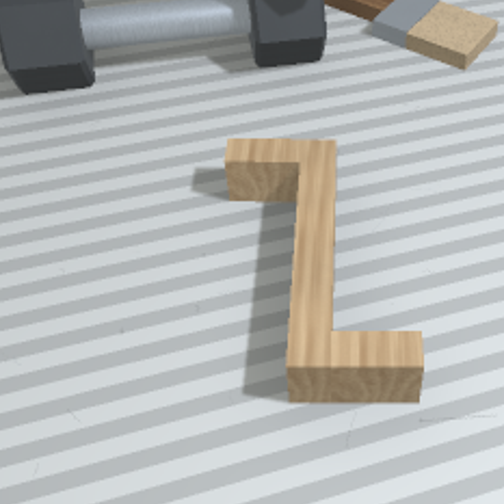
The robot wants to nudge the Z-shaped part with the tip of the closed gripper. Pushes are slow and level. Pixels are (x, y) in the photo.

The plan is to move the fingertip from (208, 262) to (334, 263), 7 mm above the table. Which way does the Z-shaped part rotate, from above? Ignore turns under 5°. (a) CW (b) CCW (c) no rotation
a
